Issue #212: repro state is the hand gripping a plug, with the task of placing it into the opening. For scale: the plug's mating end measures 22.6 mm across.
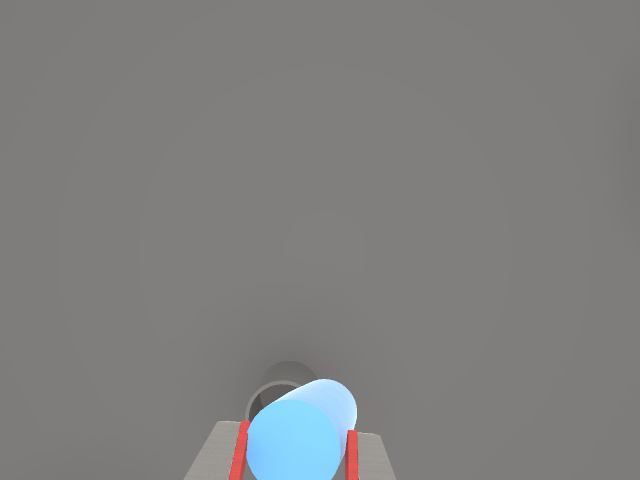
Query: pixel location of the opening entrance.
(282, 418)

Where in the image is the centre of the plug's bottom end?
(325, 411)

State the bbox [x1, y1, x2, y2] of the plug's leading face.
[294, 379, 357, 443]

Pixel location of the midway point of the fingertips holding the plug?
(298, 438)

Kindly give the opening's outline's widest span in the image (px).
68

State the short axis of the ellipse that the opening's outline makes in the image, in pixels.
67

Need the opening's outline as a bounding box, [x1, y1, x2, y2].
[248, 384, 316, 451]

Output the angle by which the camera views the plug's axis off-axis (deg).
16

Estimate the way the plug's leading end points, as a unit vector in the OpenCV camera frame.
[0.18, 0.02, 0.98]

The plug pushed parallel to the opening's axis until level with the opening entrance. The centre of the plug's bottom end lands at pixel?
(325, 393)

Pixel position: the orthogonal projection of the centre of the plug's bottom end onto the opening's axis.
(277, 438)

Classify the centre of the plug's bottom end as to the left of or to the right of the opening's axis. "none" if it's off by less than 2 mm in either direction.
right

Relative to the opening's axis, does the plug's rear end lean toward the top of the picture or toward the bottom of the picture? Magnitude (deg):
0°

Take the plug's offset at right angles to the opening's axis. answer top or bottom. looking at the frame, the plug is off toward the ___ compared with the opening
top

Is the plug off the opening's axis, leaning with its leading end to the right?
yes

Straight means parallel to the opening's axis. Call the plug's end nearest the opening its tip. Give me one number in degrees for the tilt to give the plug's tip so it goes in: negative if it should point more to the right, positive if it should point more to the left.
+11°
